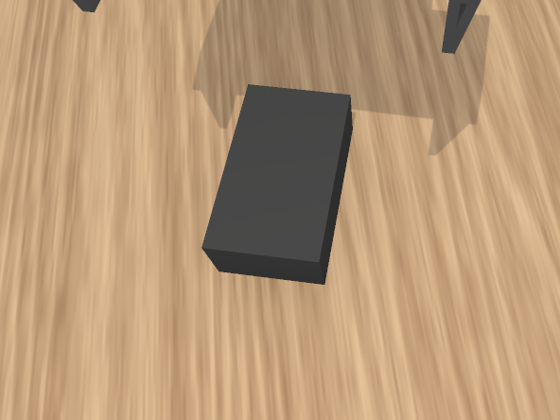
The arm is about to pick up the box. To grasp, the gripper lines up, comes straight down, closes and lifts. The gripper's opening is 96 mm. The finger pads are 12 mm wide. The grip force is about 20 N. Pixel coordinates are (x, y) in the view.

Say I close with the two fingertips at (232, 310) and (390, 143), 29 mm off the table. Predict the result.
The fingers miss it, and close on air.
